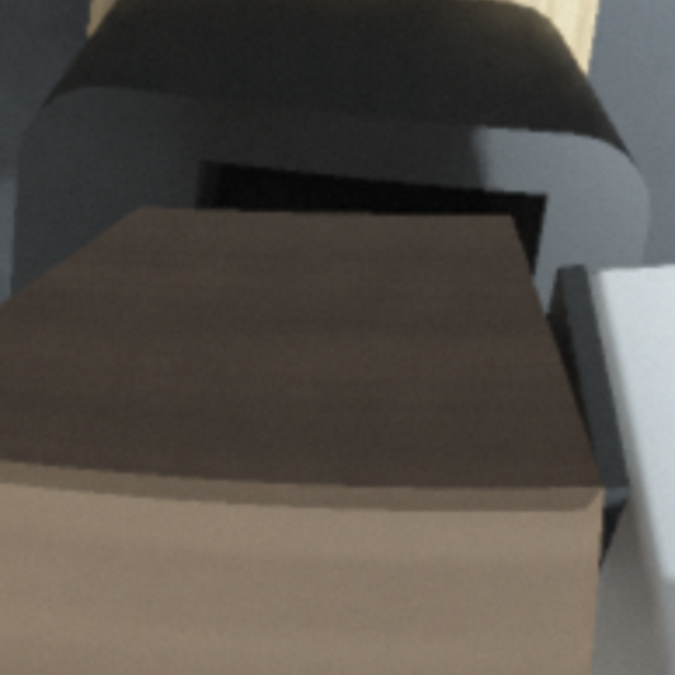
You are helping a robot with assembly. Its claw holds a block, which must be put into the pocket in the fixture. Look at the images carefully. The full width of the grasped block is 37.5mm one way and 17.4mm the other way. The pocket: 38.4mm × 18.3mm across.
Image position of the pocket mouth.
(364, 254)
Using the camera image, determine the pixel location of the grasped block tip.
(322, 295)
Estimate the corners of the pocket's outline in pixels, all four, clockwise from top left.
(199, 159), (548, 193), (523, 339), (185, 307)
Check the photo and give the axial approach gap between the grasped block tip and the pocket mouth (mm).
13.3
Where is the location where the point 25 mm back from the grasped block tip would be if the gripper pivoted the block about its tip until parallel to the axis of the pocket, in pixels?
(316, 418)
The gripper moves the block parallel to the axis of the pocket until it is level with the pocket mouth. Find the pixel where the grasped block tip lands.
(325, 244)
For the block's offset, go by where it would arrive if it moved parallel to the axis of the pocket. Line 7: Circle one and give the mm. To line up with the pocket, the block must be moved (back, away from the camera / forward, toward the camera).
Back, away from the camera, 1.2 mm
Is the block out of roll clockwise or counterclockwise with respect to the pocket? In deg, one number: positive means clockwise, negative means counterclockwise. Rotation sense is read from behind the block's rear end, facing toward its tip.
-6.1
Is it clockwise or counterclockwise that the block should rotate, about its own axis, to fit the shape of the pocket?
Clockwise
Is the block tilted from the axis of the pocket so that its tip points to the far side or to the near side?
Far side
